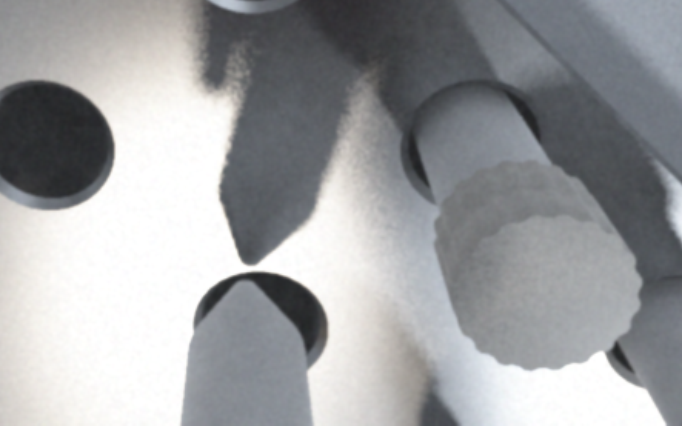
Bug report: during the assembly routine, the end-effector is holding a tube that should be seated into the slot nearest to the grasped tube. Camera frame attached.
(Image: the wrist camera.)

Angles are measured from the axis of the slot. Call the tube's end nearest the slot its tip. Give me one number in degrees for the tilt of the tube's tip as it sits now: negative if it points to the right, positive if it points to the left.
+3°
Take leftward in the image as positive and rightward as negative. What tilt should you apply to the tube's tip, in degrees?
-3°
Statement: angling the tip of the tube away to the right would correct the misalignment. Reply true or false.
true
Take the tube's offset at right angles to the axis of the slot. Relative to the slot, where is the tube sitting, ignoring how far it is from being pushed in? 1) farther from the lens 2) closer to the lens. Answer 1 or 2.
2
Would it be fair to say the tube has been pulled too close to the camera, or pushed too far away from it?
pulled
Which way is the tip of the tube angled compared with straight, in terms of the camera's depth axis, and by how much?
Away from the camera, 4°
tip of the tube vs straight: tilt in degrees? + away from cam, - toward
+4°
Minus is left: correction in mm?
2.2 mm
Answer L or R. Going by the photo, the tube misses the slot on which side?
L
